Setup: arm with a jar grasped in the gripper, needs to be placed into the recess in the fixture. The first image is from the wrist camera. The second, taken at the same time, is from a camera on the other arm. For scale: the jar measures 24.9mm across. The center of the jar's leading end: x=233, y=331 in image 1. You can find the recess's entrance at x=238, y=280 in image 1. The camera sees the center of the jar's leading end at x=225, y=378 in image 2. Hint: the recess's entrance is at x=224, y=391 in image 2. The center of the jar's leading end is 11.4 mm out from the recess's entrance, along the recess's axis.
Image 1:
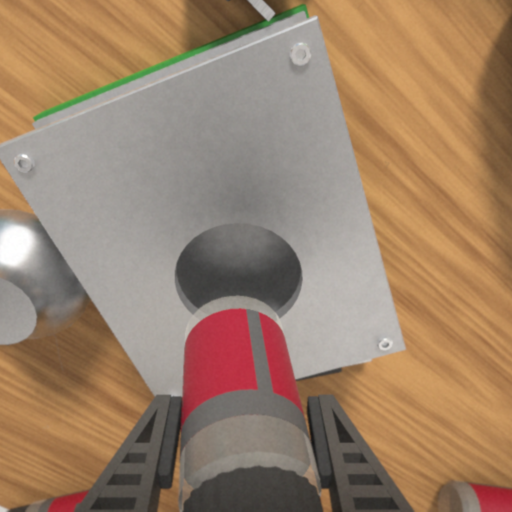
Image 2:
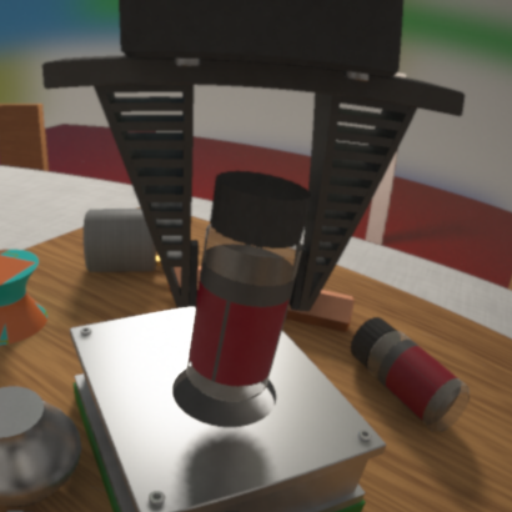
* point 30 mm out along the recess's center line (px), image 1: x=236, y=356
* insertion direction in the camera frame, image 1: [0.00, -0.49, 0.87]
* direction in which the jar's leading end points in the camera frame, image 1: [-0.08, -0.49, 0.87]
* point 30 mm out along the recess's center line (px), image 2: x=232, y=311
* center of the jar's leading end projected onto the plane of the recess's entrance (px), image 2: x=222, y=407
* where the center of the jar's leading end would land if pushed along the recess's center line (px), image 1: x=234, y=305

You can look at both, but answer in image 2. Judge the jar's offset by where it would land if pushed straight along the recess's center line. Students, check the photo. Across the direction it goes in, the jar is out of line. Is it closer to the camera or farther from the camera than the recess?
Closer

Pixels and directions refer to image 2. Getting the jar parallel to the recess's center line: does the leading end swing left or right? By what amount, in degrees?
5 degrees right

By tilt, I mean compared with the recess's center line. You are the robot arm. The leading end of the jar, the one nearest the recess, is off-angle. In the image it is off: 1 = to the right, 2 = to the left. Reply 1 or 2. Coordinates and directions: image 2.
2

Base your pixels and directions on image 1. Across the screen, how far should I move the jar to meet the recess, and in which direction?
0.9 mm to the right

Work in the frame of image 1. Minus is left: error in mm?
-0.9 mm
